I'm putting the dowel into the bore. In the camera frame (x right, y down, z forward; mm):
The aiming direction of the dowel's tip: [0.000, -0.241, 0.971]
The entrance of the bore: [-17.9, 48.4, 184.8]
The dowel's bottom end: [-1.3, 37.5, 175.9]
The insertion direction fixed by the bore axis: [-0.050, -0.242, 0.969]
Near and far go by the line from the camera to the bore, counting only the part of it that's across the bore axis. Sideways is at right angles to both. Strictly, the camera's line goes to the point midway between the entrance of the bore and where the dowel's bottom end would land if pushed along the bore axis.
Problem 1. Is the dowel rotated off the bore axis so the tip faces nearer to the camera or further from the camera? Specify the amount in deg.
0°

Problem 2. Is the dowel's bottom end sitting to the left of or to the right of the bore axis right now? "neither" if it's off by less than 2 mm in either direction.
right

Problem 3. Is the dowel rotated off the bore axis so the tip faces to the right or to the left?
right

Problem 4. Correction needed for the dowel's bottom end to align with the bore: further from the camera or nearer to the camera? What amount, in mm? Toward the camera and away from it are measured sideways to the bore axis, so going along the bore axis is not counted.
further, 12.9 mm
